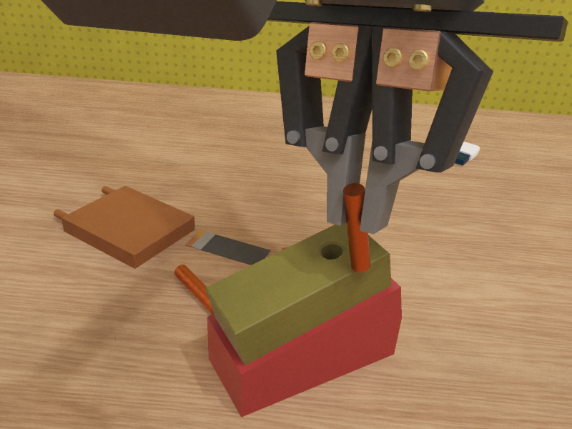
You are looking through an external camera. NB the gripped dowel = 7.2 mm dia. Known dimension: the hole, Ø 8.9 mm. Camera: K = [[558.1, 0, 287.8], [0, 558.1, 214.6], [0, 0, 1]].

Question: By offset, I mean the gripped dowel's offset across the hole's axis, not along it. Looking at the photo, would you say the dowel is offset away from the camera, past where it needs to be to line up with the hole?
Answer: No

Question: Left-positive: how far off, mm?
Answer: -10.4 mm

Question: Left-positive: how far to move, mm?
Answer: 10.4 mm

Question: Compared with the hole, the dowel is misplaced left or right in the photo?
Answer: Right
